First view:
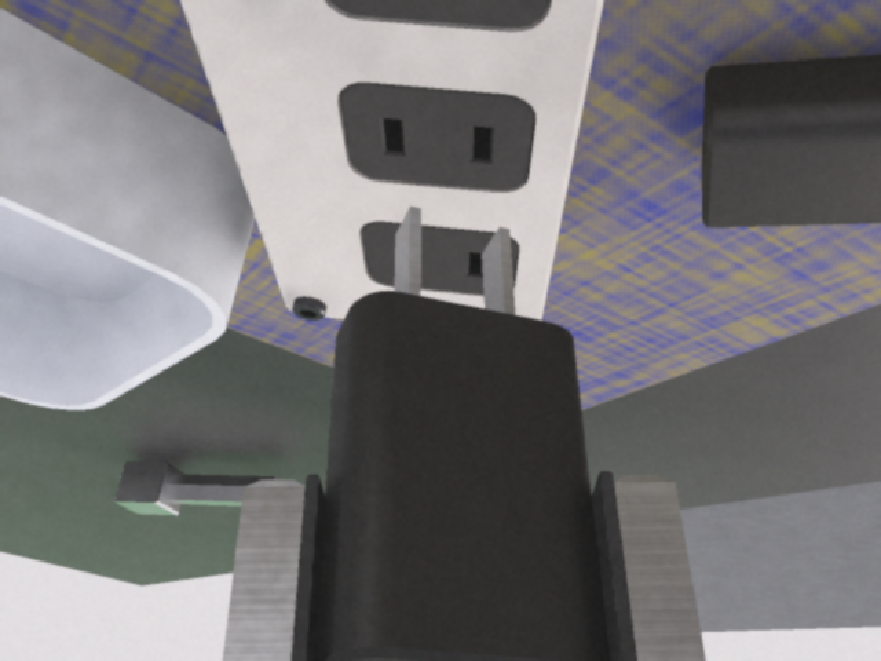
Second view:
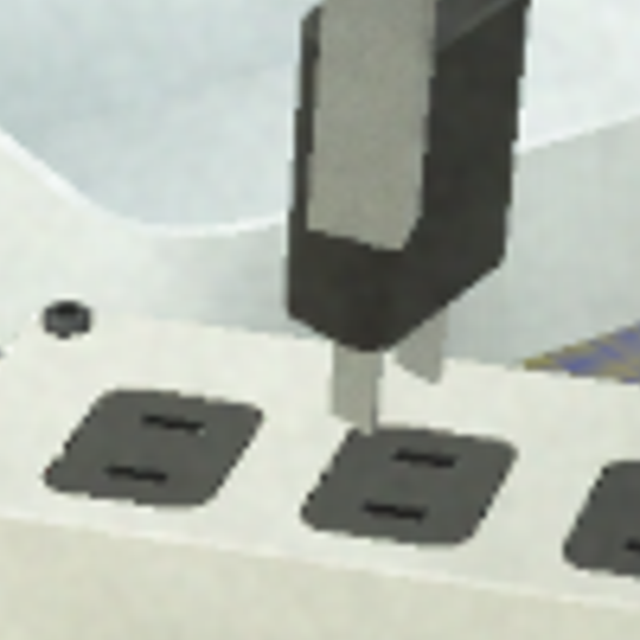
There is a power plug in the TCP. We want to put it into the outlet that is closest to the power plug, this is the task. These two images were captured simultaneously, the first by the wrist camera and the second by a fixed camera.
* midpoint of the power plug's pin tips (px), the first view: [452, 229]
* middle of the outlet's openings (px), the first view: [436, 141]
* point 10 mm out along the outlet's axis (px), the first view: [428, 199]
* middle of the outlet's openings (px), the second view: [409, 483]
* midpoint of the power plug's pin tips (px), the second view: [385, 399]
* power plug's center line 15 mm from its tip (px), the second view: [393, 299]
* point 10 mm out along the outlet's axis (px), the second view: [409, 411]
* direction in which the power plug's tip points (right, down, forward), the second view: [-0.09, 0.84, 0.54]
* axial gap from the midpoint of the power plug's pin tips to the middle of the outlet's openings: 13 mm
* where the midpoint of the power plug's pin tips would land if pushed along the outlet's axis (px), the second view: [386, 496]
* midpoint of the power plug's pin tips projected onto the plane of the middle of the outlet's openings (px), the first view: [463, 151]
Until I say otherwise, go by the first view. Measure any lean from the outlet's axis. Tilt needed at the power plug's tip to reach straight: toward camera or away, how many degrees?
Toward, 7°
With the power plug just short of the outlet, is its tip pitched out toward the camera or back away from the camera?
Back away from the camera
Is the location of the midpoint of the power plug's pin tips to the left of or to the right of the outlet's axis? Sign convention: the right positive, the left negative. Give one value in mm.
+4
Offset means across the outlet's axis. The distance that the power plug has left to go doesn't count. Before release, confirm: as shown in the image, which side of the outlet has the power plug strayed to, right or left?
Right
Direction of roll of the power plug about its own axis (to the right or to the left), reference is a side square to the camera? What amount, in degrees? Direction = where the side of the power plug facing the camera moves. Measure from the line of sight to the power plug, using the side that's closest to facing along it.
right, 21°
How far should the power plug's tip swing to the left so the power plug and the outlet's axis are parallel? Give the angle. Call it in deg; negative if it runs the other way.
-7
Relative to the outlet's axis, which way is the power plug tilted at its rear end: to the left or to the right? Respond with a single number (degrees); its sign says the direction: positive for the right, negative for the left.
+7
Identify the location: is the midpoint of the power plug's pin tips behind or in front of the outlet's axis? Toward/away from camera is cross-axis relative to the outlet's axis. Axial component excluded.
behind
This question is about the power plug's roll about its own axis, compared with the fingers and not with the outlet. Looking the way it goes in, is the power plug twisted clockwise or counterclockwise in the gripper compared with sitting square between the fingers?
It's twisted clockwise in the gripper.
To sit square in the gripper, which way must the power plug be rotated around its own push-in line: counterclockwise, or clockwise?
It must be rotated counterclockwise, by 20 degrees.
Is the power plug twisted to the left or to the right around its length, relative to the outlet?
right
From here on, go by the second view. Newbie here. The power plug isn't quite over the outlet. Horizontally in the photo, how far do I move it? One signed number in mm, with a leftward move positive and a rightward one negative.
-3 mm
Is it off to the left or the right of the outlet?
left
